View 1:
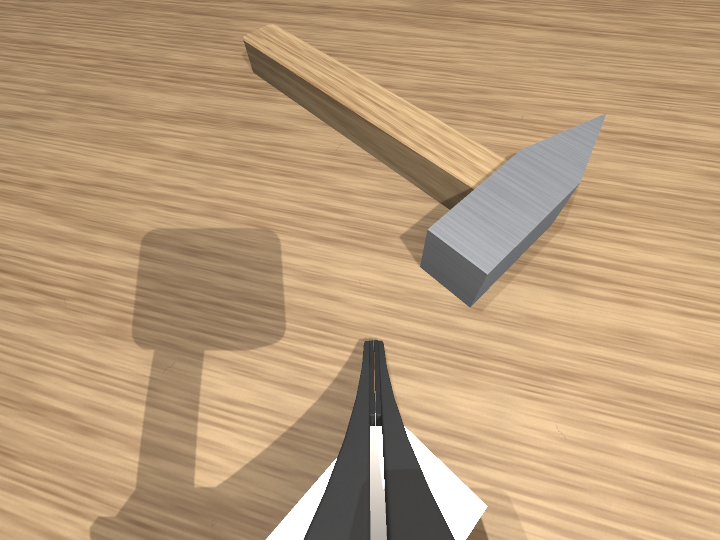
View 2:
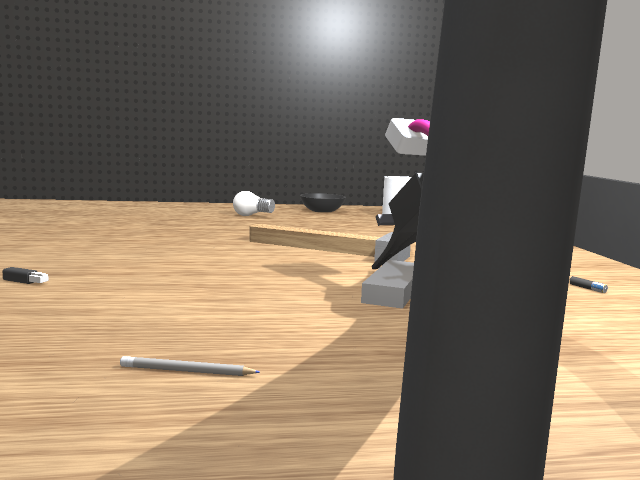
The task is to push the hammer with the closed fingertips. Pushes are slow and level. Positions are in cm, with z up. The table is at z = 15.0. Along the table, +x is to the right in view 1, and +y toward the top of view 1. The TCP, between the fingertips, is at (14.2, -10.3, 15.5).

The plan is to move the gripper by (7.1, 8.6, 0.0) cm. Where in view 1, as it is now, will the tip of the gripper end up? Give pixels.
(500, 191)

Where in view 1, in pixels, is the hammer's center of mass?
(493, 197)

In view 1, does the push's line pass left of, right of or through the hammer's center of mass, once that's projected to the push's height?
Through it

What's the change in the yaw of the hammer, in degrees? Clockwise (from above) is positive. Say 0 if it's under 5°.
0

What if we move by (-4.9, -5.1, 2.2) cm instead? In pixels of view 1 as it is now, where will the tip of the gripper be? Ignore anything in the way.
(216, 483)
